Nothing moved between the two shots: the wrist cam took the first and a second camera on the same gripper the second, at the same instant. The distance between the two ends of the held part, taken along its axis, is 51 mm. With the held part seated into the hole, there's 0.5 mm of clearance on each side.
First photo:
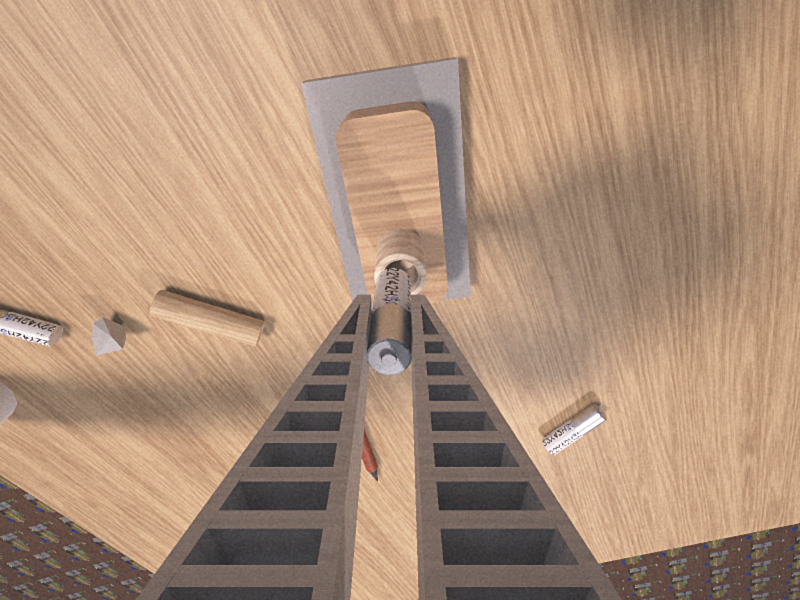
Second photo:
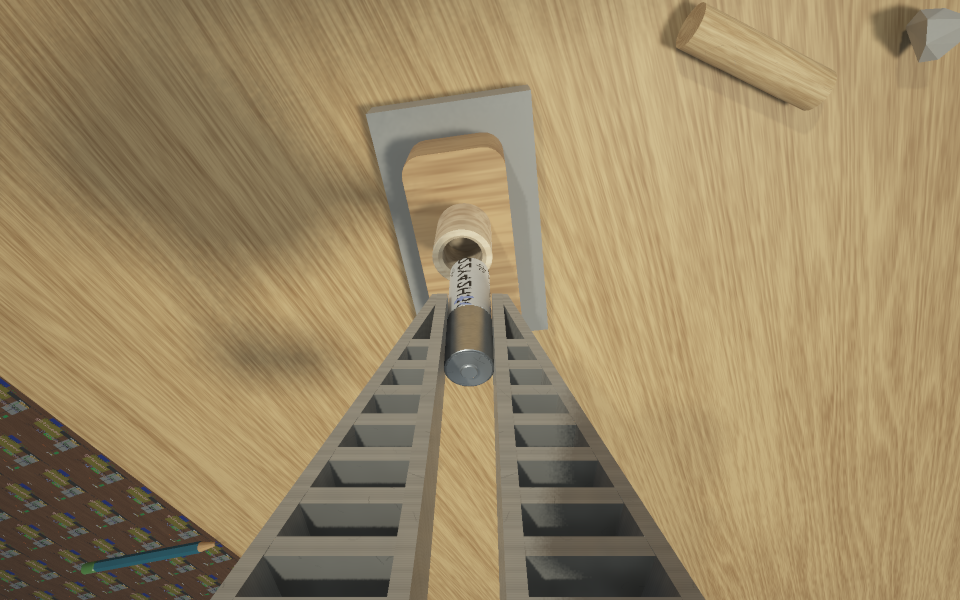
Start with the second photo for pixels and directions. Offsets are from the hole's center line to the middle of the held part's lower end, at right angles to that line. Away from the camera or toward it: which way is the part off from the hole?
away

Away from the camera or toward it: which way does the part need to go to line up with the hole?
toward

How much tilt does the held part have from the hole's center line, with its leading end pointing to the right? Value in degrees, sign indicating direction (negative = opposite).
-1

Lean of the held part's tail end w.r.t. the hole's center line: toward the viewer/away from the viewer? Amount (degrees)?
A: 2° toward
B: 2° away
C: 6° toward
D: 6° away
B

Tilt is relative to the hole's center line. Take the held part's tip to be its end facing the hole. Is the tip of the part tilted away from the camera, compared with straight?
No

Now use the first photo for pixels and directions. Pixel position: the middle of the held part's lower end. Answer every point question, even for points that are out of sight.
x=393, y=282

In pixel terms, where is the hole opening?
x=400, y=277

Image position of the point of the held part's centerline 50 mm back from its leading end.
x=388, y=358

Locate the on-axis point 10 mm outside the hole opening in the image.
x=400, y=289

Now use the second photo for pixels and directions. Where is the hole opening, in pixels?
x=462, y=257

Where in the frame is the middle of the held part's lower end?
x=469, y=274

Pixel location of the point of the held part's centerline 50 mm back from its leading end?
x=469, y=369

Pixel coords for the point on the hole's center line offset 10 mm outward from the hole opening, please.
x=461, y=270

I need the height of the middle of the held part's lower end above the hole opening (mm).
8 mm

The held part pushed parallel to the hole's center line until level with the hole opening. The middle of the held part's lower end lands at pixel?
x=470, y=263

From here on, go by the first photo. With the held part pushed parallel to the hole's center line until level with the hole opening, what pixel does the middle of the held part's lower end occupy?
x=393, y=272
